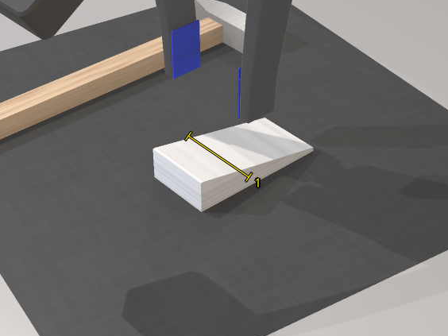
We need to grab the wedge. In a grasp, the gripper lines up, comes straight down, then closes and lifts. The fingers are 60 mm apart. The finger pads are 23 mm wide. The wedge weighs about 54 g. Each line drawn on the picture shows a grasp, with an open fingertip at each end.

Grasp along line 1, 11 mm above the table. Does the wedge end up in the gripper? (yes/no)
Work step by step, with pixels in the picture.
Open fingertips: (188, 136) and (248, 177)
Way in: clear.
The fingers overlap it by 7 mm from their tips.
Width at the pads: 46 mm
Once gripped, the pads press on it head-on.
Weight: about 54 g
Center of mass: (220, 161), 1 mm horizontally from the middle of where it's gripped
The pads can hold that.
Answer: yes
